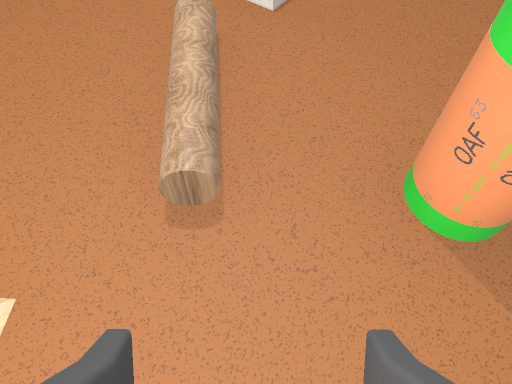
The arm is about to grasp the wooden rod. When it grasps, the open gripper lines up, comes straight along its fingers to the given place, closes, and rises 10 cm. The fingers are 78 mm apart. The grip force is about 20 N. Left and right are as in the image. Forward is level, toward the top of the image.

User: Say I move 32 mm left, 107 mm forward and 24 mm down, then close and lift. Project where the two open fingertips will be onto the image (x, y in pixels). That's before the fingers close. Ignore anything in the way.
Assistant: (121, 158) and (263, 159)

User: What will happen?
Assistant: It's held firmly, and lifts cleanly.
